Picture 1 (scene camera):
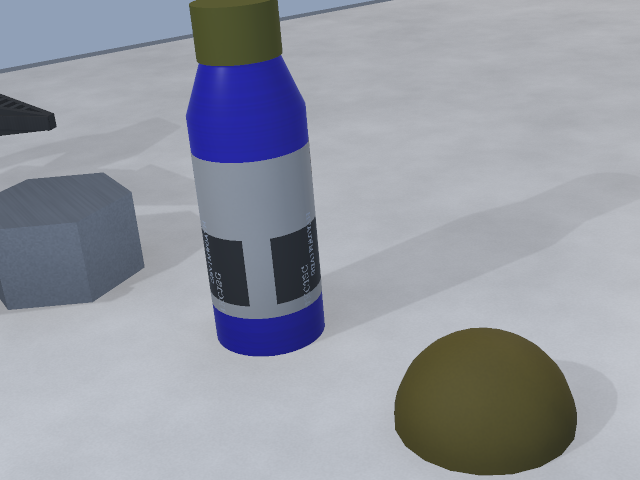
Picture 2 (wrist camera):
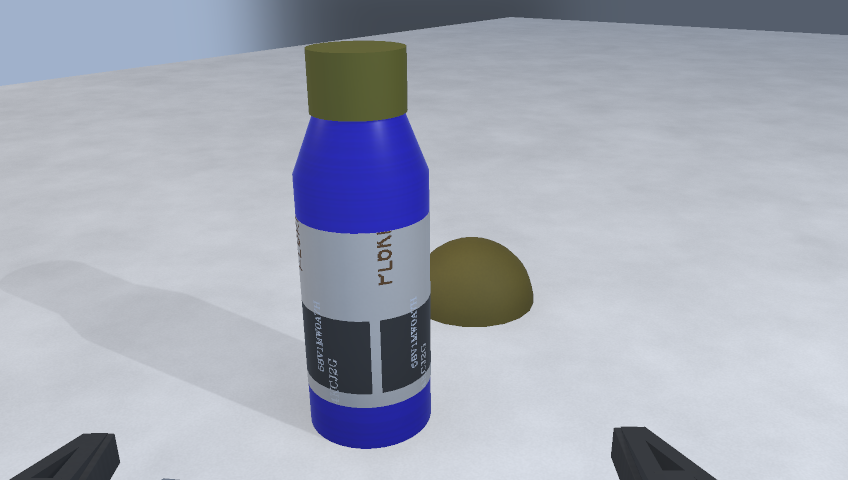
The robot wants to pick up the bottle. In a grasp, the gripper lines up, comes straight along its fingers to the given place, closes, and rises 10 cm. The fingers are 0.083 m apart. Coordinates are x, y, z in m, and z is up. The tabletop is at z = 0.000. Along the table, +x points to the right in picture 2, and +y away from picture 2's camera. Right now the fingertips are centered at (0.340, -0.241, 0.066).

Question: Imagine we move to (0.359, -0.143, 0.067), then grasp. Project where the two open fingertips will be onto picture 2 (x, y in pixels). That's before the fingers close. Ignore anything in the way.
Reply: (313, 231) and (596, 228)

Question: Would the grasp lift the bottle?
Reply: No.

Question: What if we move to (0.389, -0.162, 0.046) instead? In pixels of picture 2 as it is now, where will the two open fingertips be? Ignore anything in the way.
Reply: (416, 325) and (715, 321)
